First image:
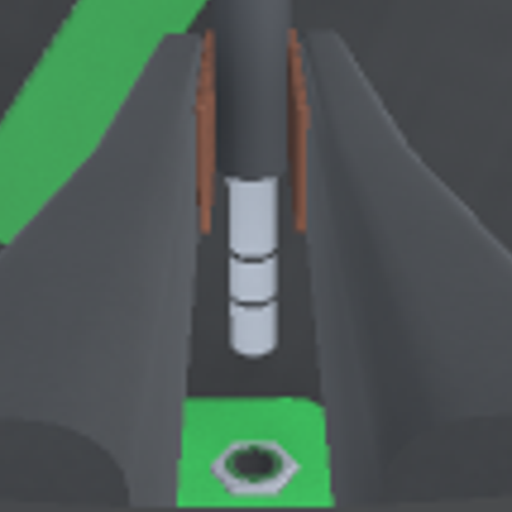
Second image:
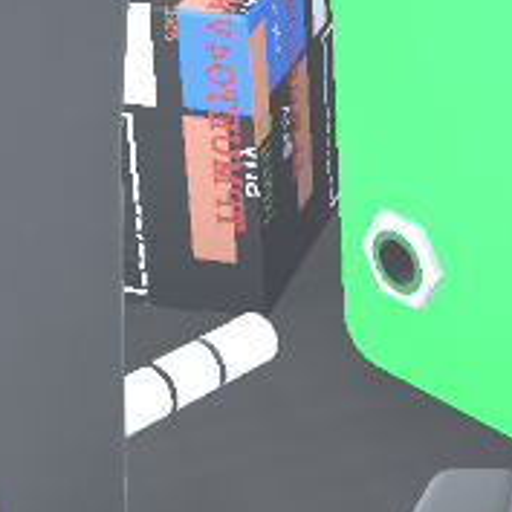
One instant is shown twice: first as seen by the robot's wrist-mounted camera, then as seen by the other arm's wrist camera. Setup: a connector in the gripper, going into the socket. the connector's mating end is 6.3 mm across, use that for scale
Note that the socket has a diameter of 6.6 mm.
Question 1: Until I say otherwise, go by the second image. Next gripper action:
It's lined up and straight, so push it straight in.
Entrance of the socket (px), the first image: (254, 463)
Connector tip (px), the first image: (253, 347)
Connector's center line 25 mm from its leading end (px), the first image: (251, 198)
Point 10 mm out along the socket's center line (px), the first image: (254, 415)
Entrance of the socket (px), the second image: (397, 262)
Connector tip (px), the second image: (264, 333)
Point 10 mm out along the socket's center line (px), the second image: (340, 292)
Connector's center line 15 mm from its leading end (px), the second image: (170, 382)
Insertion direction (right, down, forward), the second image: [0.66, -0.37, 0.66]
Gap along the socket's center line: 2.3 cm
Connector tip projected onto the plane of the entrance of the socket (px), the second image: (397, 262)
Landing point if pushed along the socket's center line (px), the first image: (254, 463)
